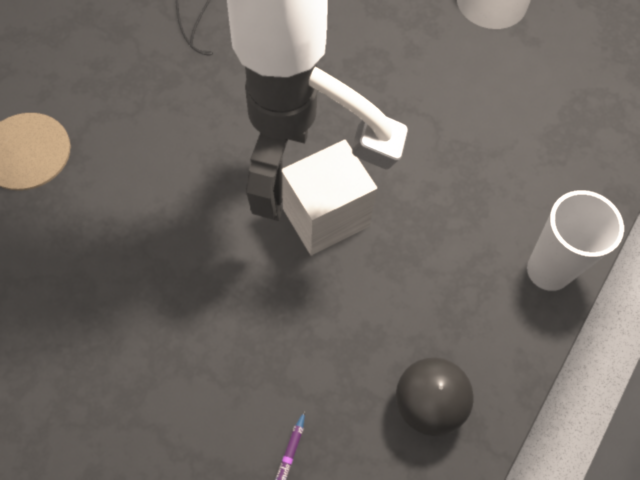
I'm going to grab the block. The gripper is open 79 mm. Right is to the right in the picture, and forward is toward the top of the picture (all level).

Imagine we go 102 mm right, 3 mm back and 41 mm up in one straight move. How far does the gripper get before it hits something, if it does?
All the way
